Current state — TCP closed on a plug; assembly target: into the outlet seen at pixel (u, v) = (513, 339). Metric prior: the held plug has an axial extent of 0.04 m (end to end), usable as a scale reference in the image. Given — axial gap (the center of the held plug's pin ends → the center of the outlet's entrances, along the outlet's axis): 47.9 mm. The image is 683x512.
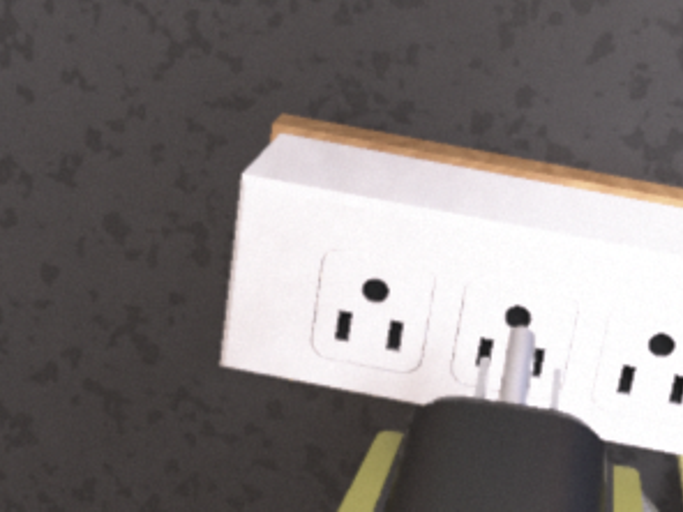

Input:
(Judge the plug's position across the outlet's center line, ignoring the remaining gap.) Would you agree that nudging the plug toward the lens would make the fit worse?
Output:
Yes
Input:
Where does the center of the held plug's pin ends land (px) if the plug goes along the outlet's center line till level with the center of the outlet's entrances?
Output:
[535, 214]
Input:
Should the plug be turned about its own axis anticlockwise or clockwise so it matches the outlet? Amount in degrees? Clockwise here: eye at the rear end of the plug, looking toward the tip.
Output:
6° clockwise
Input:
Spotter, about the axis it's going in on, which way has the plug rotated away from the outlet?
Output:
Counterclockwise
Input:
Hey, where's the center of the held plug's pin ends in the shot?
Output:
[522, 354]
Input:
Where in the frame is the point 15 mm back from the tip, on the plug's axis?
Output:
[508, 445]
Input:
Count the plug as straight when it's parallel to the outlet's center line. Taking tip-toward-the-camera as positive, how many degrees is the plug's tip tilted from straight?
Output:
21 degrees
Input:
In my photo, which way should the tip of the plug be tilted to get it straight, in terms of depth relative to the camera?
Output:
Away from the camera
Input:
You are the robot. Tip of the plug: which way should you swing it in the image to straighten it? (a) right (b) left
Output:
b
